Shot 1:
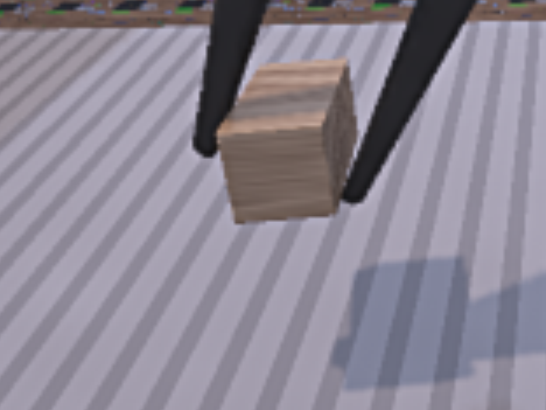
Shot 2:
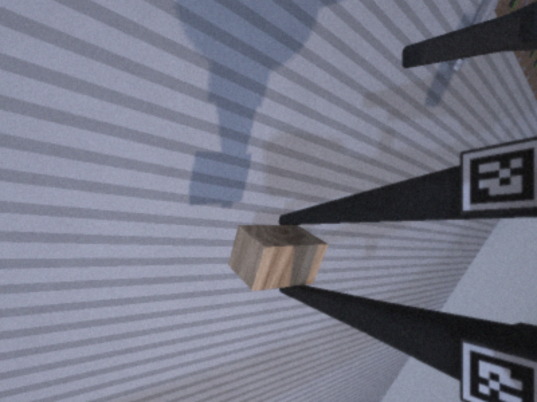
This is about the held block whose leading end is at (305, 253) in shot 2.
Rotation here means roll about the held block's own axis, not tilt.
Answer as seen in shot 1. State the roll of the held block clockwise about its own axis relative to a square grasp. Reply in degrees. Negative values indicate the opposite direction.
-26
